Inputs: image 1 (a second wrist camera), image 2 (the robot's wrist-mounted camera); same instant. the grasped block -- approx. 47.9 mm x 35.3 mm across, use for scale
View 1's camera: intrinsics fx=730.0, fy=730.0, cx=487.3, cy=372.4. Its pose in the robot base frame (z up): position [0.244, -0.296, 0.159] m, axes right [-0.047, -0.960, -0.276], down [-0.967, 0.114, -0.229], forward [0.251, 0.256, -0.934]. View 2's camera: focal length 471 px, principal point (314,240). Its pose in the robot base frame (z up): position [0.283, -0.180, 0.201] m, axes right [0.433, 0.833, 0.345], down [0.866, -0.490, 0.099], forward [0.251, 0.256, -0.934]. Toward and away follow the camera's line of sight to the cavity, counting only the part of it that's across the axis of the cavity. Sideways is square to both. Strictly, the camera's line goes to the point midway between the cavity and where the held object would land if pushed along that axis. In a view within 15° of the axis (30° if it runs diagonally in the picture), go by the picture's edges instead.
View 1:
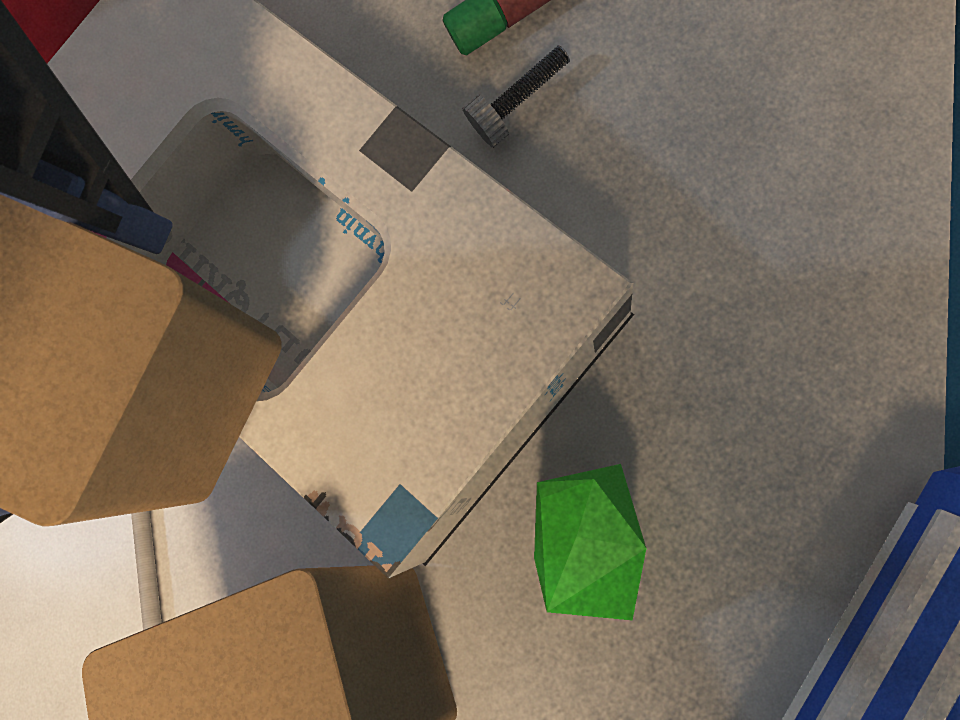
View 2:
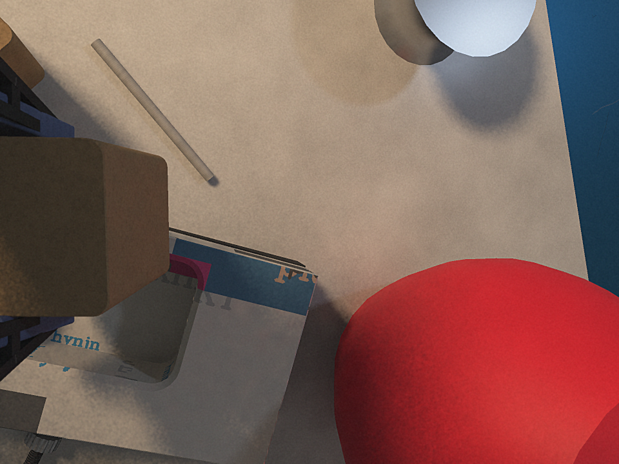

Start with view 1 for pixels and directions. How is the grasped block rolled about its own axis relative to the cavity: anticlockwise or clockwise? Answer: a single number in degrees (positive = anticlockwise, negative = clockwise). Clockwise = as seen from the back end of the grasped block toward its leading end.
16.0

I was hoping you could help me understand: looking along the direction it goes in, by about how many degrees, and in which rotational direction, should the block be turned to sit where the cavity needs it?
16.0° clockwise

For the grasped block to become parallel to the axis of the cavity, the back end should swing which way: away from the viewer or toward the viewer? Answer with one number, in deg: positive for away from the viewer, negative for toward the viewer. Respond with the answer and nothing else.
9.9

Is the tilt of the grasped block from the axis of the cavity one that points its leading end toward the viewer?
no
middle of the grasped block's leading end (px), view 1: (132,369)
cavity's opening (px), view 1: (234,243)
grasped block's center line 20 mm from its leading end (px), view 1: (72,354)
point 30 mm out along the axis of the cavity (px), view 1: (144,187)
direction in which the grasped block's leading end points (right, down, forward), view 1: [0.00, 0.12, 0.99]
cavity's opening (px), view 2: (100,309)
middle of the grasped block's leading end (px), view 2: (85,215)
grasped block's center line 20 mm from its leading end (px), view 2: (49,219)
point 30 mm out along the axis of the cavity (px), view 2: (73,333)
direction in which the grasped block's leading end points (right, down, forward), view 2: [-0.04, -0.11, 0.99]
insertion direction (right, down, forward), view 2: [-0.21, -0.06, 0.98]
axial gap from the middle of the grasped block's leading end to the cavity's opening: 13.2 mm
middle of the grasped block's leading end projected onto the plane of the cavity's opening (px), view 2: (96,215)
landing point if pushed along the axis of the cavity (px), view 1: (173,378)

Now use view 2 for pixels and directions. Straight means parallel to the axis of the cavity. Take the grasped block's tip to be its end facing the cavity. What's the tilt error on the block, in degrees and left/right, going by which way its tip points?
9.8° right

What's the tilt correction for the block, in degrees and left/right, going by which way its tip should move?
9.8° left
